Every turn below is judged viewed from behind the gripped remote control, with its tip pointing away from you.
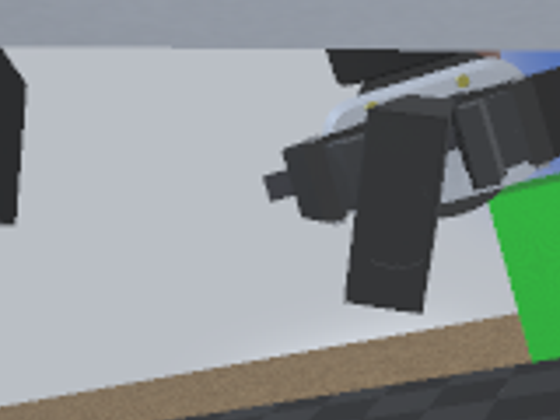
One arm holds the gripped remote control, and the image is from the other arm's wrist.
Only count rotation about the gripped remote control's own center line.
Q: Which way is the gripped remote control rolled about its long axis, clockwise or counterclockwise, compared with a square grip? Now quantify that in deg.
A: 23.6 degrees counterclockwise
